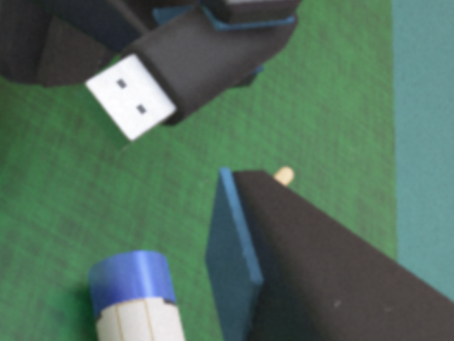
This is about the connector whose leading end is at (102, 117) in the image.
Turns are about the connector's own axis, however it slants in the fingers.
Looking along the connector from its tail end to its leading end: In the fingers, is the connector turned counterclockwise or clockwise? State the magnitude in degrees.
Counterclockwise, 16°

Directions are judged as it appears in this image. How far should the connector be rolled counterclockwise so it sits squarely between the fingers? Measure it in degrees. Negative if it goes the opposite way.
+16

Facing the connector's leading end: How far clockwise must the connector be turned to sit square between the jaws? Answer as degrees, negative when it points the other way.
-16
